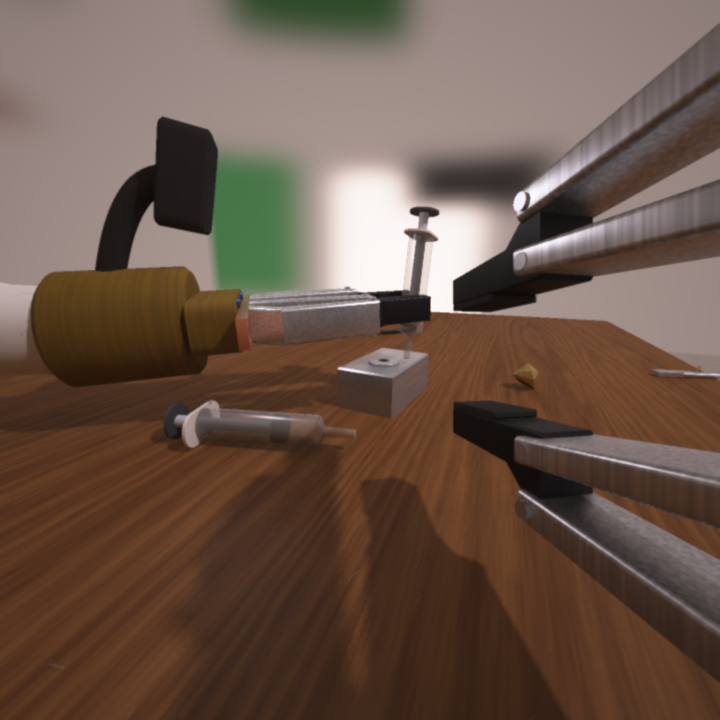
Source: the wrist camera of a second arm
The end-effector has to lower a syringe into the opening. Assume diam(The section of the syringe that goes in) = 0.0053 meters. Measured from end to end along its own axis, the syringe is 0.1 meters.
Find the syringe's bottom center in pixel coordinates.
(406, 358)
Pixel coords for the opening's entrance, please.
(383, 360)
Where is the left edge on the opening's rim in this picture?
(378, 360)
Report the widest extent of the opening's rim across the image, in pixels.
11
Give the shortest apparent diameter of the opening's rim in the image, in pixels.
3
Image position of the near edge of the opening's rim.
(383, 361)
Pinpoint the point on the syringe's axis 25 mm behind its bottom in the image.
(410, 323)
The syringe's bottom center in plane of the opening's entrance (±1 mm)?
yes
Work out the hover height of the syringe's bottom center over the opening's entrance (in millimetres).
0.5
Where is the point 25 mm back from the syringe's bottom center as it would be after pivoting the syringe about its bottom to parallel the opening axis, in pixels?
(408, 323)
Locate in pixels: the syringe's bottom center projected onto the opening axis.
(384, 359)
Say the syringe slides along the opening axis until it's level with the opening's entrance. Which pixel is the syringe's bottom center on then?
(406, 359)
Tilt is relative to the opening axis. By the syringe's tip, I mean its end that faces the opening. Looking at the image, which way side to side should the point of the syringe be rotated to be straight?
Right
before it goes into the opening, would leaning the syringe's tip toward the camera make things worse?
yes
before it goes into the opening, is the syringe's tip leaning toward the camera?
yes
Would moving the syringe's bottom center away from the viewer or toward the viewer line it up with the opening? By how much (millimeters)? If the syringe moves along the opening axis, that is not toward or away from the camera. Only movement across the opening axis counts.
Unclear from this view: probably between 13.0 mm toward and 1.0 mm toward. I'd look again from closer, or from another side.
